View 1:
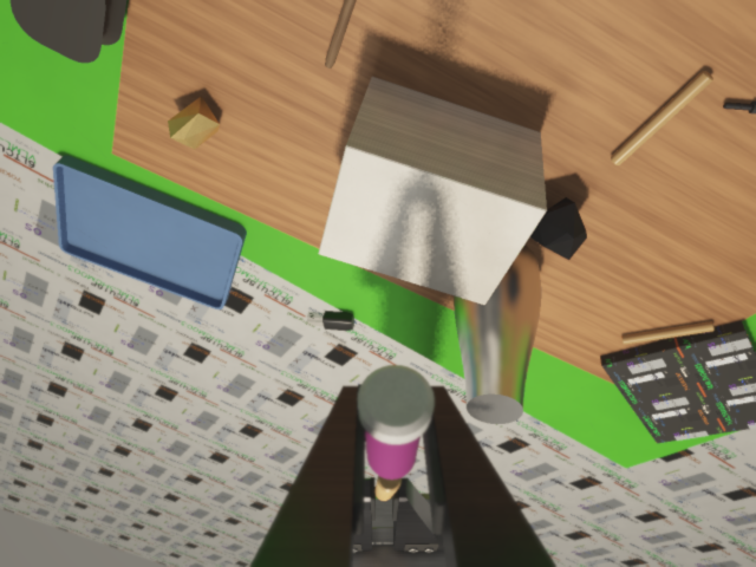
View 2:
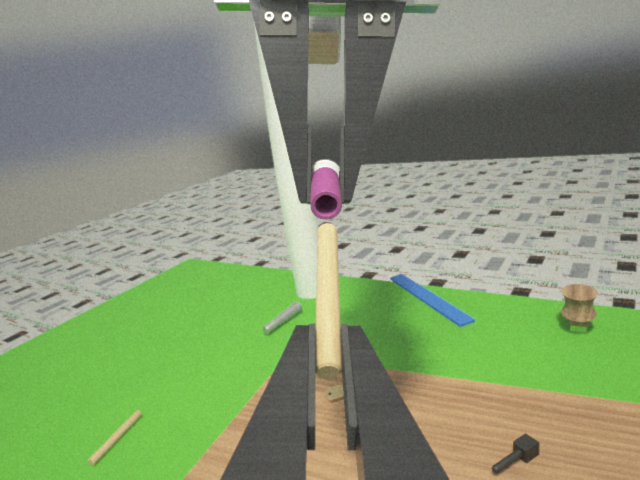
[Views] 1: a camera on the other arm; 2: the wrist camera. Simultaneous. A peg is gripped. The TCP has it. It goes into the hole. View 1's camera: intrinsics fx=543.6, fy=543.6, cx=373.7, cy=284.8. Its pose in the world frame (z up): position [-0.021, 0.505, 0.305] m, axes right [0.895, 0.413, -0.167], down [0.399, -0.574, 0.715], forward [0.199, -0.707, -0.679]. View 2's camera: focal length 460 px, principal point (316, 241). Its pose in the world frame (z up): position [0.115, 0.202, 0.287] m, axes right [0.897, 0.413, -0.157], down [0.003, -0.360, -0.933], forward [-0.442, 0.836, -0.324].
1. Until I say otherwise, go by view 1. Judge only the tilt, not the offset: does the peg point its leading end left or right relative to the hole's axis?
right

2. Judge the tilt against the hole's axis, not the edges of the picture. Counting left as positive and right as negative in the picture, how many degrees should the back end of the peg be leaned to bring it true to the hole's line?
-2°

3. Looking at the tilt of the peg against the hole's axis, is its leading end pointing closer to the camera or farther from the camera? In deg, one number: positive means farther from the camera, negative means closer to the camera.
-11

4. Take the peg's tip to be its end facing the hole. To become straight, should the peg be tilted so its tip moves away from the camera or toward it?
It should be tilted so its tip moves away from the camera.
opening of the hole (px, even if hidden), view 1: (391, 454)
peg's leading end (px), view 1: (389, 479)
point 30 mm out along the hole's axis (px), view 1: (388, 484)
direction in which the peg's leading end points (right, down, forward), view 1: [0.01, -0.40, -0.91]
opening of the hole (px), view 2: (326, 205)
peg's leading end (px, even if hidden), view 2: (327, 230)
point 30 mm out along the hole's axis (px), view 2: (327, 237)
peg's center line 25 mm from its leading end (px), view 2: (327, 274)
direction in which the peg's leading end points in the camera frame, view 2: [0.01, -0.63, 0.78]
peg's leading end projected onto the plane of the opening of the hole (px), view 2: (326, 205)
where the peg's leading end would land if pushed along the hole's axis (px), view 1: (391, 454)
